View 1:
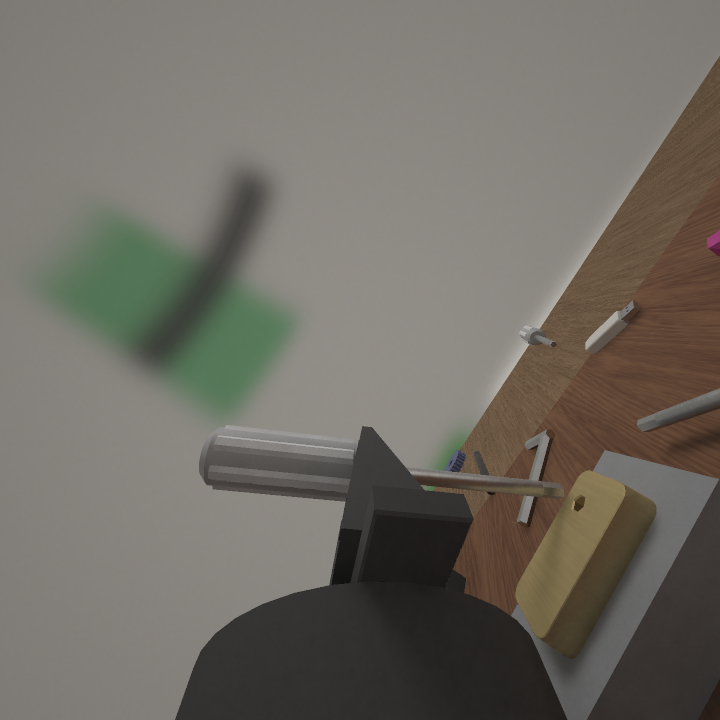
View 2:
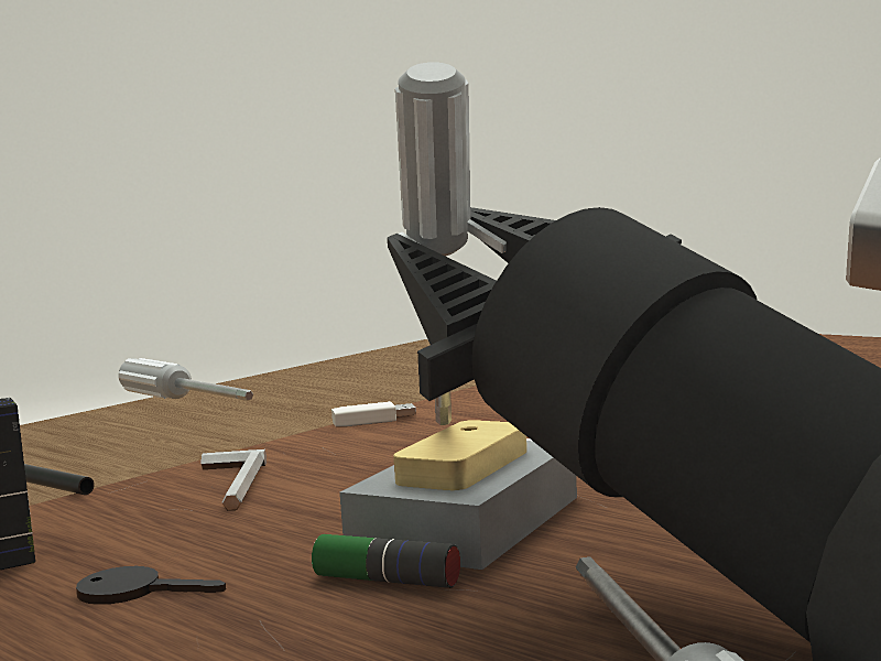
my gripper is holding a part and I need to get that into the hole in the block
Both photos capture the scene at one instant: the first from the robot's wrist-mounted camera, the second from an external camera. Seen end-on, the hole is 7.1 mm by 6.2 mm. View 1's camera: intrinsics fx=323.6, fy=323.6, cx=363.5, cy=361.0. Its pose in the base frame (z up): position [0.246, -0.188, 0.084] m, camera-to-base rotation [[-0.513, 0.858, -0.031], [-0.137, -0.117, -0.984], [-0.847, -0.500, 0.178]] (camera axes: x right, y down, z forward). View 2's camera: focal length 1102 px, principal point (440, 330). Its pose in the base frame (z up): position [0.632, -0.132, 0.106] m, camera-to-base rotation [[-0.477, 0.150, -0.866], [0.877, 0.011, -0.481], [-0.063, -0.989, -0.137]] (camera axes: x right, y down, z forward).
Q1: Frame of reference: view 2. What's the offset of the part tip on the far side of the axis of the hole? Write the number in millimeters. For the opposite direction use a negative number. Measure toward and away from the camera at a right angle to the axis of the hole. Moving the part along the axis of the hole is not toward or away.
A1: 6.0
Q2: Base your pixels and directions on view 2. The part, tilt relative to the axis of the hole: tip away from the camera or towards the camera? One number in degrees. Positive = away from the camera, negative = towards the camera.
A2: 28
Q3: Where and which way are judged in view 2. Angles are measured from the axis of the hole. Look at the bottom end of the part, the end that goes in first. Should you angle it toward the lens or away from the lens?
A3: toward
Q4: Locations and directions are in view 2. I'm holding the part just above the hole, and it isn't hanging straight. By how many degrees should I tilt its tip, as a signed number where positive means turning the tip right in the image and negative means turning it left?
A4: 2°
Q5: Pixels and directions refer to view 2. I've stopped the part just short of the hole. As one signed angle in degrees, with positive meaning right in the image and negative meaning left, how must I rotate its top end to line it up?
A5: -2°
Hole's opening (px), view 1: (578, 503)
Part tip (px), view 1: (560, 491)
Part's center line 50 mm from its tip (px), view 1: (451, 479)
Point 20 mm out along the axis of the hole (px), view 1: (531, 475)
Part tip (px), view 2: (443, 421)
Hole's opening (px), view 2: (469, 428)
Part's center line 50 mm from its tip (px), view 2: (440, 321)
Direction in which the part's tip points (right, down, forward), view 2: [0.03, 0.81, 0.58]
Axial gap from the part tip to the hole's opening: 2.3 mm
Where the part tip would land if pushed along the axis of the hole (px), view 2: (444, 426)
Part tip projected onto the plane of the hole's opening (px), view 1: (565, 494)
